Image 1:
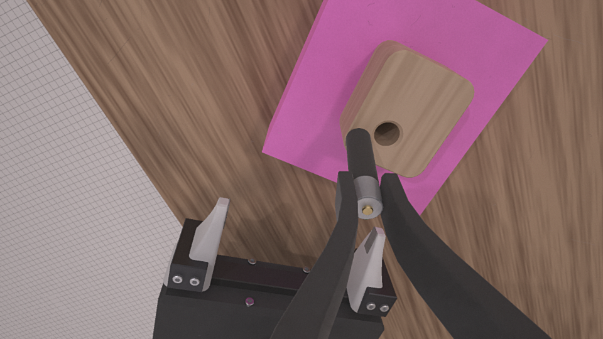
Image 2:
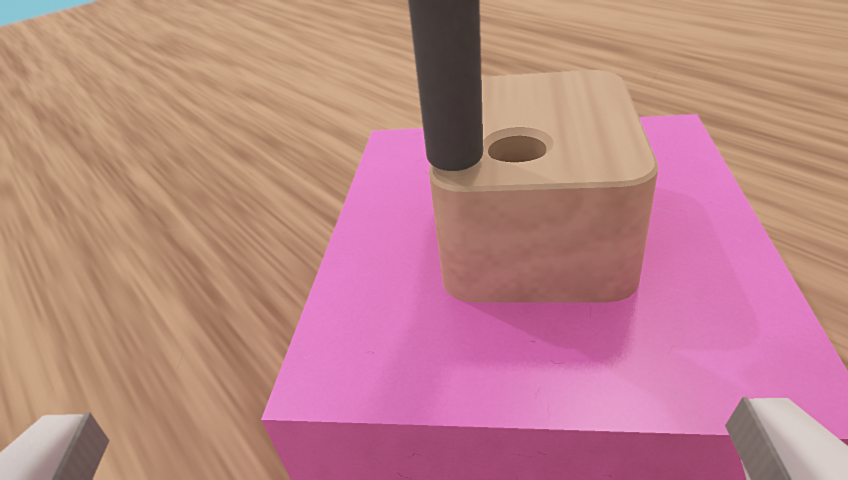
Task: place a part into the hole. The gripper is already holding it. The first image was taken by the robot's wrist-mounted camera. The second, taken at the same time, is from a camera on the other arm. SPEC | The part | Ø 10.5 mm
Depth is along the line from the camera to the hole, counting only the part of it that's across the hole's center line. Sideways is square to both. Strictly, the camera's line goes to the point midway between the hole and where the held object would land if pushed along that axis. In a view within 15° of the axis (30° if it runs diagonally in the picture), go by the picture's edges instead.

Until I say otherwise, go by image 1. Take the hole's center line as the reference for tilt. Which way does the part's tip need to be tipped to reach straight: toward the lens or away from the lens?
Away from the lens, by 7°.
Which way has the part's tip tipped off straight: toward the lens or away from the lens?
Toward the lens, by 7°.
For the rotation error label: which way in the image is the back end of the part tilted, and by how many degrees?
Left, 6°
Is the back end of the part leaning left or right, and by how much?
Left, 6°
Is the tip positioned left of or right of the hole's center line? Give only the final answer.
Left
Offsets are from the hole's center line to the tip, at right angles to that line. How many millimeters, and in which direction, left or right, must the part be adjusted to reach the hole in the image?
11.9 mm, right
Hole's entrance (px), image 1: [387, 135]
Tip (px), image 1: [358, 138]
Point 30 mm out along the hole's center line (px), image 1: [403, 167]
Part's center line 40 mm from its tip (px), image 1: [366, 200]
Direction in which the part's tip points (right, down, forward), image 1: [0.05, -0.60, 0.80]
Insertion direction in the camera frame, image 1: [0.02, -0.46, 0.89]
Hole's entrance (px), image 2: [517, 143]
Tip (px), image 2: [454, 154]
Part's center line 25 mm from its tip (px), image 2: [445, 24]
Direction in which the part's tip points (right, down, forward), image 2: [0.10, 0.67, 0.73]
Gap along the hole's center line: 1.7 mm
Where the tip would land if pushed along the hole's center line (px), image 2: [455, 162]
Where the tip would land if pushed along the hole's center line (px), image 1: [357, 136]
